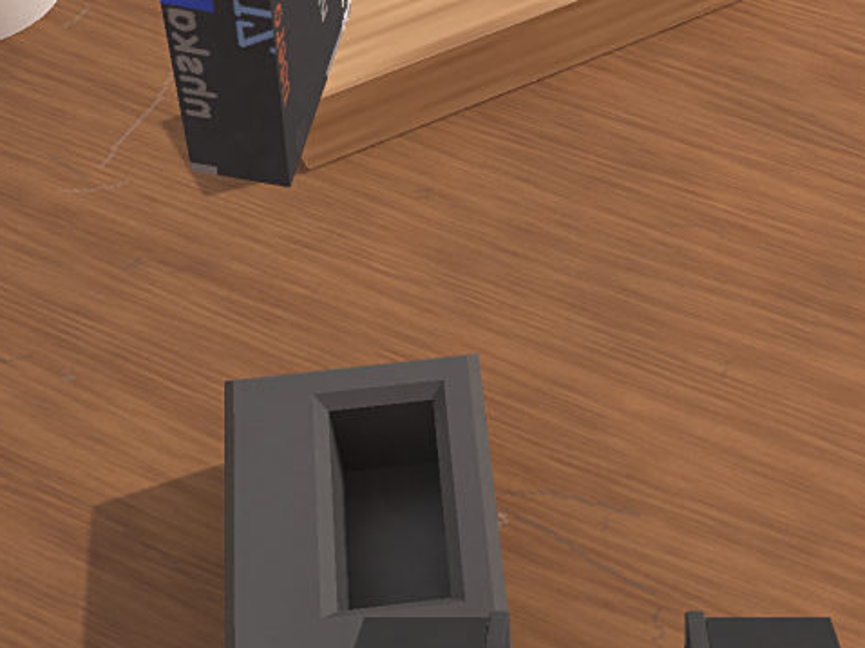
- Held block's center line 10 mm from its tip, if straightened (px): (258, 24)
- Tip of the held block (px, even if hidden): (275, 92)

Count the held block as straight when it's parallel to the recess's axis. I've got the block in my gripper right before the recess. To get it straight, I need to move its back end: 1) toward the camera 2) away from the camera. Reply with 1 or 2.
2

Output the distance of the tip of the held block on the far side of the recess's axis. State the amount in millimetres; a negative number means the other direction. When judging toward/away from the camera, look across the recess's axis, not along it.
21.5
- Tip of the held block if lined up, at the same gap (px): (321, 214)
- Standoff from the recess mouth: 56.5 mm
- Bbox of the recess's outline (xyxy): [326, 391, 450, 604]
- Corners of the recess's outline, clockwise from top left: (326, 403), (431, 391), (450, 590), (335, 604)

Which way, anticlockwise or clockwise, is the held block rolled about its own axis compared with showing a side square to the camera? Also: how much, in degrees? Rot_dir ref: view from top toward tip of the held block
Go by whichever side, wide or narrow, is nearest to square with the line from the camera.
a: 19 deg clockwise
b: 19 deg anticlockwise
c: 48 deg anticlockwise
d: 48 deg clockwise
a
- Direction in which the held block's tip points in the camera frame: [-0.10, 0.51, 0.86]
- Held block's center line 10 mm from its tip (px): (268, 26)
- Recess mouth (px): (385, 493)

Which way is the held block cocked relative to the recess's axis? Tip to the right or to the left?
Left

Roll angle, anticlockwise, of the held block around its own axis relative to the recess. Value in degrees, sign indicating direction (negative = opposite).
-16

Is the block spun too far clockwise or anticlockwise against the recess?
clockwise
